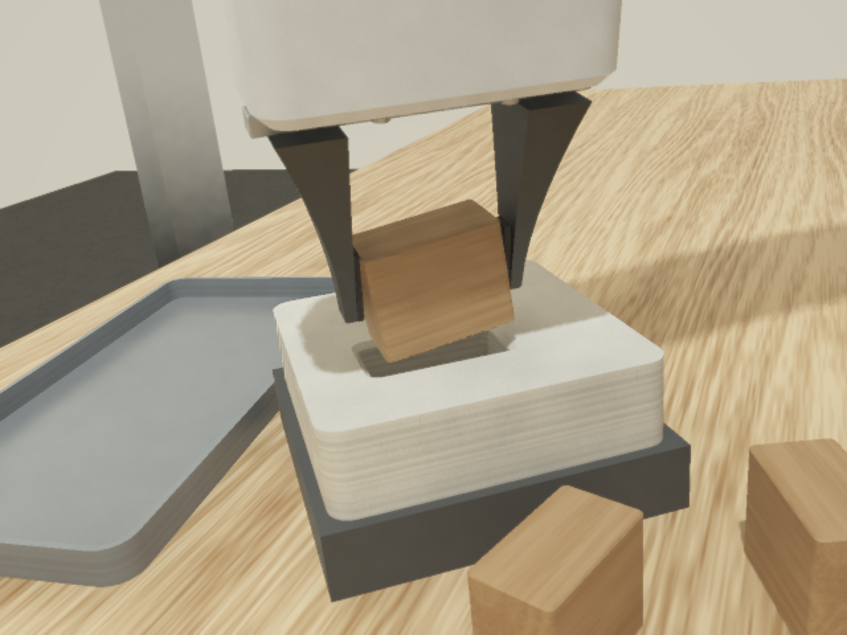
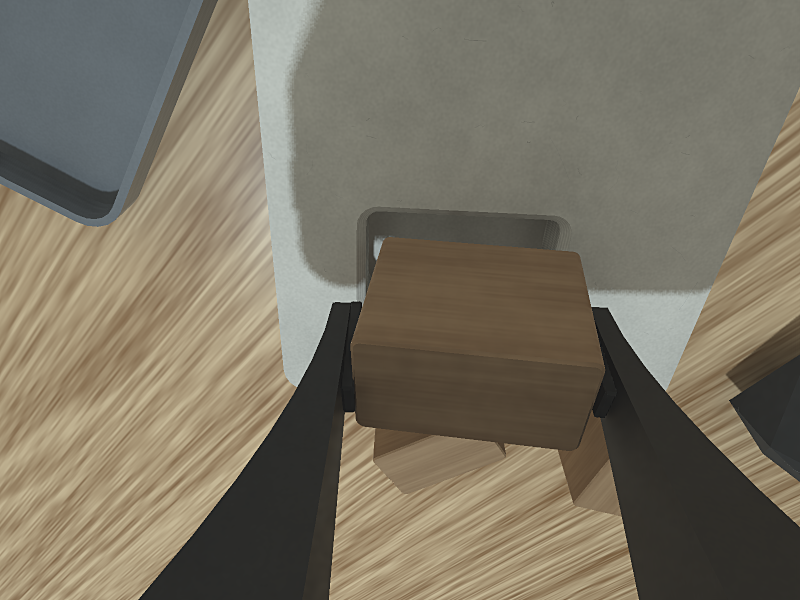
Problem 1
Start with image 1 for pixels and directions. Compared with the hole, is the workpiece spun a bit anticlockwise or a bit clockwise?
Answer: anticlockwise

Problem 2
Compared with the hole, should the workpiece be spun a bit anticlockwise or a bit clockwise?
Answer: clockwise

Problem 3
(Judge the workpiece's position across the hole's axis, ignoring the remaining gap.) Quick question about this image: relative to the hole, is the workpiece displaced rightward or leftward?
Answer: It's displaced rightward.

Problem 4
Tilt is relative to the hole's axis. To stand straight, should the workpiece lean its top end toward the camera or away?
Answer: away

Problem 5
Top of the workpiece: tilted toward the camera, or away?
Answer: Toward

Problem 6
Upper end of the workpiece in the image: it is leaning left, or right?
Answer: left
